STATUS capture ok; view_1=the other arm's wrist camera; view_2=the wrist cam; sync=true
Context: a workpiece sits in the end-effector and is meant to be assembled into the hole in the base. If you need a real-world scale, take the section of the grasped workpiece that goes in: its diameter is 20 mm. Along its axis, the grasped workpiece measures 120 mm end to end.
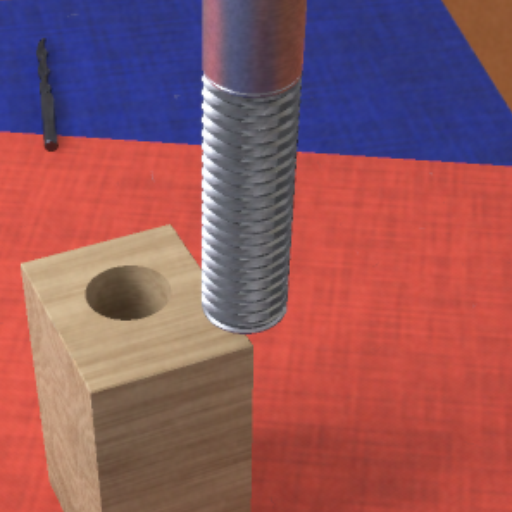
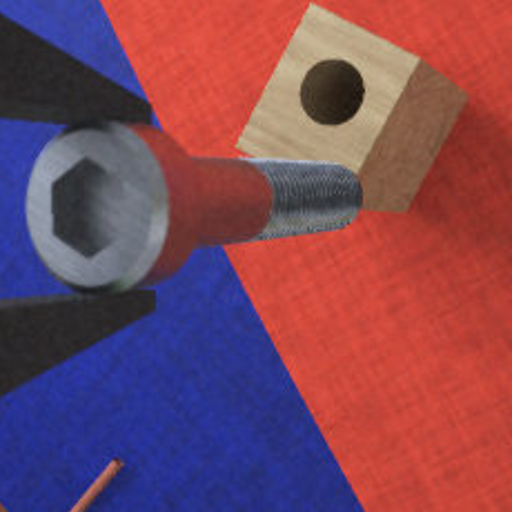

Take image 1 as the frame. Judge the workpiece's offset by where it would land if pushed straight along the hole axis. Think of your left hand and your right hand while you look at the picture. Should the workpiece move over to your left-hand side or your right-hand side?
It should move over to the left-hand side.
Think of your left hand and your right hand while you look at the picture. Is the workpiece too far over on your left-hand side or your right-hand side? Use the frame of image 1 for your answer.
It's too far over on the right-hand side.
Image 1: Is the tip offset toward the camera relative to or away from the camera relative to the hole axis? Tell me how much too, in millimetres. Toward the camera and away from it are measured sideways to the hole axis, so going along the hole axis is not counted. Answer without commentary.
Toward, 17.6 mm
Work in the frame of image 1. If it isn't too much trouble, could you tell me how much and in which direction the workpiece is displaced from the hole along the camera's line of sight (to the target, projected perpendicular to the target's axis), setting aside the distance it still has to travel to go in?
17.6 mm toward the camera
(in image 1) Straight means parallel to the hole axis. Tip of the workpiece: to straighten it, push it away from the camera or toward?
Toward
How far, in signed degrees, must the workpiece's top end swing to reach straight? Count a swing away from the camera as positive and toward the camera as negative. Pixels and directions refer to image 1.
+3°
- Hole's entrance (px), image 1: [128, 292]
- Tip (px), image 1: [244, 306]
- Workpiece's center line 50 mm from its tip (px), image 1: [250, 123]
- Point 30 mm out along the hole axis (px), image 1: [121, 188]
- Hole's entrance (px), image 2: [331, 92]
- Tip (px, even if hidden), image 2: [332, 196]
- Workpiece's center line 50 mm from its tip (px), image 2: [258, 199]
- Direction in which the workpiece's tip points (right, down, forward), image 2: [0.30, -0.09, 0.95]
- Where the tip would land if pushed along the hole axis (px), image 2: [342, 197]
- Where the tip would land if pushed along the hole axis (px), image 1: [243, 337]
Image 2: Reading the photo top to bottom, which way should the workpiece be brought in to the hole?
Toward the top
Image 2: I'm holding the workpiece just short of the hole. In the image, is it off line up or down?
down
